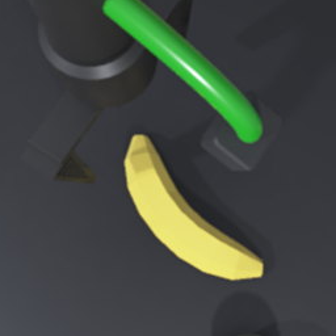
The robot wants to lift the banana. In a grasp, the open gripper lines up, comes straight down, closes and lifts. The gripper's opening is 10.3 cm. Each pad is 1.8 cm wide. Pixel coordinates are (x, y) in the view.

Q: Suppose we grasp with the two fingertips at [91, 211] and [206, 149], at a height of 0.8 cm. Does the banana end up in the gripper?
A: Yes.
